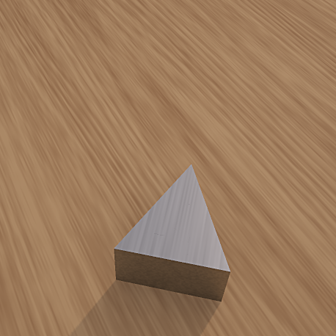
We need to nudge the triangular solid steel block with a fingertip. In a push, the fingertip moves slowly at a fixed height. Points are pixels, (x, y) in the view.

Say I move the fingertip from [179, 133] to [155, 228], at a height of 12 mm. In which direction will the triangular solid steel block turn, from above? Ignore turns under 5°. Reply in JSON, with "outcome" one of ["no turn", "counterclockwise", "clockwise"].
{"outcome": "no turn"}
